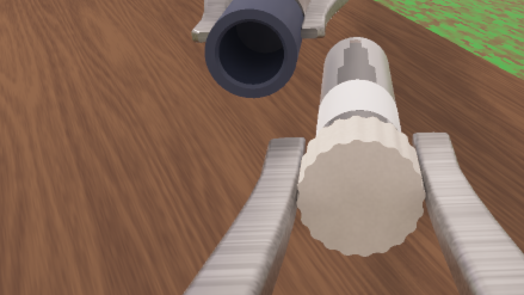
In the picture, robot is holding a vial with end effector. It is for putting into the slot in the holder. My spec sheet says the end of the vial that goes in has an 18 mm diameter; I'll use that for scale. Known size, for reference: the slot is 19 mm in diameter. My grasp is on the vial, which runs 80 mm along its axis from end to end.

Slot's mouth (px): (251, 54)
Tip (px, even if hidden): (356, 67)
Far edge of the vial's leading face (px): (350, 94)
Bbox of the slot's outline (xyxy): [218, 22, 283, 85]
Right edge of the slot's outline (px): (283, 61)
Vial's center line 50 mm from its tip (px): (358, 135)
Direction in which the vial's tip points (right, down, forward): [-0.01, -0.28, 0.96]
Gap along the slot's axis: 9.5 mm
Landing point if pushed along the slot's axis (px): (356, 58)
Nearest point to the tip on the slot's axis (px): (246, 63)
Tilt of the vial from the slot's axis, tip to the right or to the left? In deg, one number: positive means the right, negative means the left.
0
